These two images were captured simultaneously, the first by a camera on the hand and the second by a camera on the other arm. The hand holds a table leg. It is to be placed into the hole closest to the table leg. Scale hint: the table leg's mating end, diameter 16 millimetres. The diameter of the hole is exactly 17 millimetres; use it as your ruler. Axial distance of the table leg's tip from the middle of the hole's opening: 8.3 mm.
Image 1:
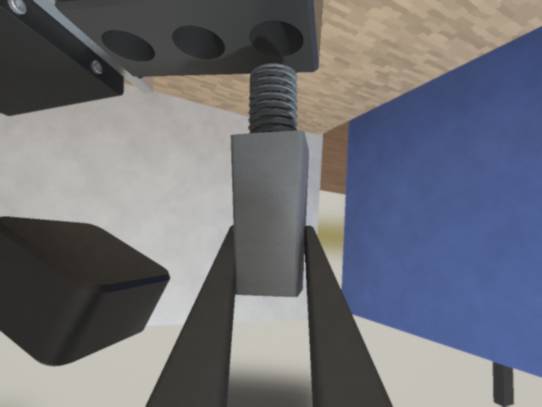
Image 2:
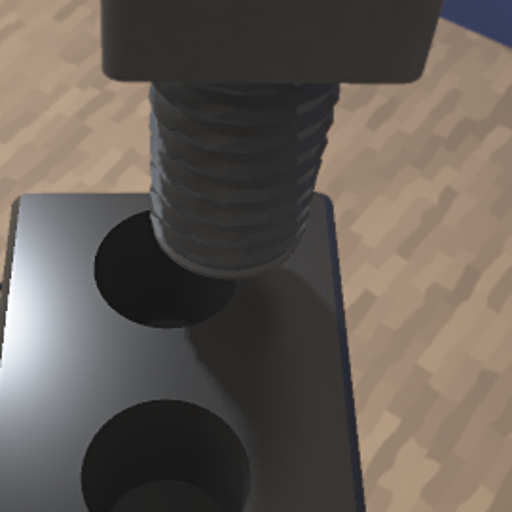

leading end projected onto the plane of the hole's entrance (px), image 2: (221, 275)
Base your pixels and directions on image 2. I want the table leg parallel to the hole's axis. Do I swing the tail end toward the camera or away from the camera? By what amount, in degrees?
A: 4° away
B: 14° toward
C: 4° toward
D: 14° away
C
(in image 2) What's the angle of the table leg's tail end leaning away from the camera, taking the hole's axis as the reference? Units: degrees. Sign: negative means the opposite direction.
+4
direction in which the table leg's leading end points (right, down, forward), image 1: [0.01, -0.99, 0.13]
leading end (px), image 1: (273, 75)
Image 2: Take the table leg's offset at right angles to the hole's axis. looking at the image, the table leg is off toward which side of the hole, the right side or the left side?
the right side
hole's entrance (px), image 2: (167, 265)
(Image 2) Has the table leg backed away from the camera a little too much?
No
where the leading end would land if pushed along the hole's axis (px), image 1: (275, 52)
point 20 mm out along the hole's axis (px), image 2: (166, 120)
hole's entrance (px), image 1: (276, 40)
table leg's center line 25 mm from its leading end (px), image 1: (272, 150)
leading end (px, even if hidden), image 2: (227, 224)
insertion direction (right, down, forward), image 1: [0.09, -0.99, 0.14]
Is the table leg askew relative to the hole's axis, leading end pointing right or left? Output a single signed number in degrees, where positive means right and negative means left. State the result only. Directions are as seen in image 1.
-4
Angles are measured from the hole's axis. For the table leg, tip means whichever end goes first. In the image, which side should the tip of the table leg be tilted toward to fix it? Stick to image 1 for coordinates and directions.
Right
